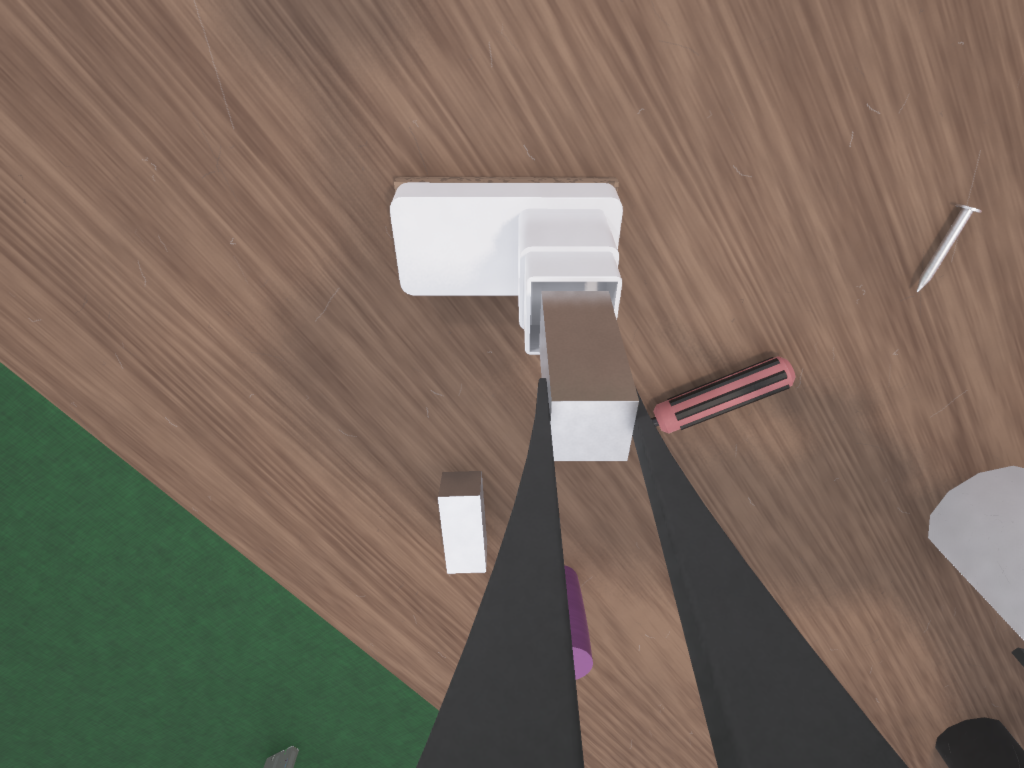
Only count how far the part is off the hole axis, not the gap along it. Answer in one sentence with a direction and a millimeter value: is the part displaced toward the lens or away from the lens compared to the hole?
It is displaced 1.7 mm toward the lens.
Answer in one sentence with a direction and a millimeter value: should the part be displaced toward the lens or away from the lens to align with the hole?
It should be displaced 1.7 mm away from the lens.
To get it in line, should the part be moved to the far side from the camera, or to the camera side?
To the far side from the camera, 1.7 mm.
